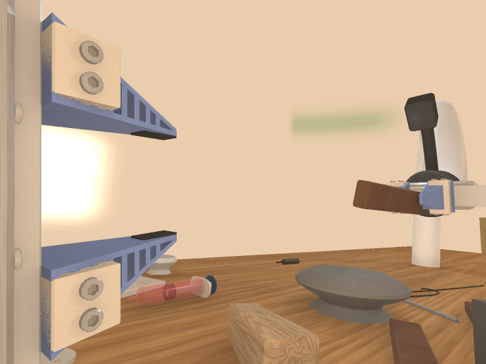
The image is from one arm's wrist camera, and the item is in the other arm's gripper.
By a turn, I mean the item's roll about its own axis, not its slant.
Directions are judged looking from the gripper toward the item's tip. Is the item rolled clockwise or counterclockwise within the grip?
counterclockwise
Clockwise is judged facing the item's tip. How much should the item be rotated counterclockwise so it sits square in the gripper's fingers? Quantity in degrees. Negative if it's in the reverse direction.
12
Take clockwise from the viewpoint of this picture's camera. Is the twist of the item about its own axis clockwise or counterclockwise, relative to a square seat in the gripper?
clockwise
